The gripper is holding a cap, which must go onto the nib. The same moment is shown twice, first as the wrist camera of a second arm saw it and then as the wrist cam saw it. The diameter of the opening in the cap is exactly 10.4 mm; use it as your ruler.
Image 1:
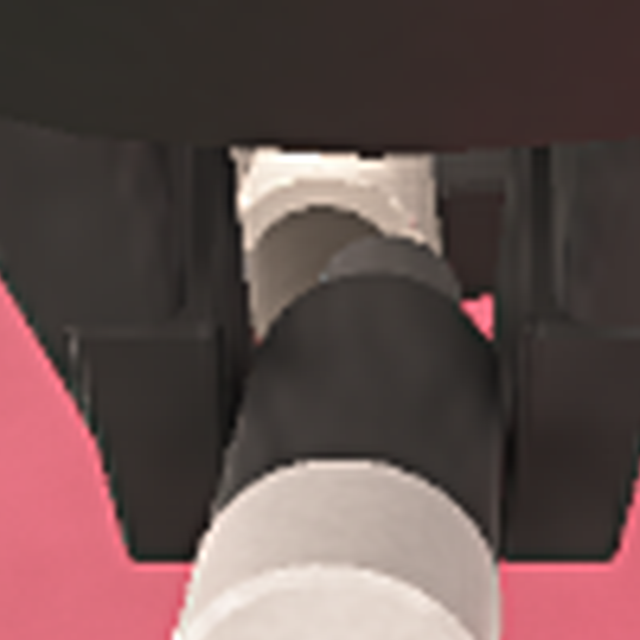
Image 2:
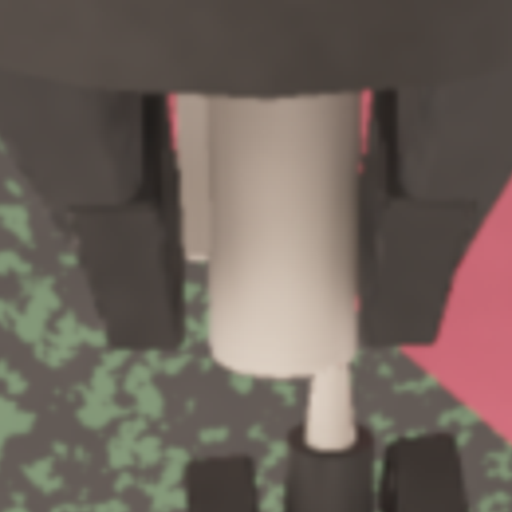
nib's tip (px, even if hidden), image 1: [395, 260]
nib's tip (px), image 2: [331, 362]
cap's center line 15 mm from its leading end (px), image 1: [342, 218]

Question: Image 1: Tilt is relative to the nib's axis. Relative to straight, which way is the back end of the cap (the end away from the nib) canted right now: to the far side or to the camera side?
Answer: Far side

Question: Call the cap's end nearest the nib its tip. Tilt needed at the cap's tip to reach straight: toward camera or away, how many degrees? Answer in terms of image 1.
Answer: Away, 2°

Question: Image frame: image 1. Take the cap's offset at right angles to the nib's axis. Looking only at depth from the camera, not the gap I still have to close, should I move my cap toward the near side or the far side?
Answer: Toward the near side.

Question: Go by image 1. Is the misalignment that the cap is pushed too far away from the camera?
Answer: Yes
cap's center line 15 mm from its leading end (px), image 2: [283, 192]
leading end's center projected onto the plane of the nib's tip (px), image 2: [283, 355]
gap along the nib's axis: 0.0004 m
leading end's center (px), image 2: [283, 351]
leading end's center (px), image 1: [325, 291]
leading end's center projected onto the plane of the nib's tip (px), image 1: [324, 293]
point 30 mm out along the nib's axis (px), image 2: [339, 19]
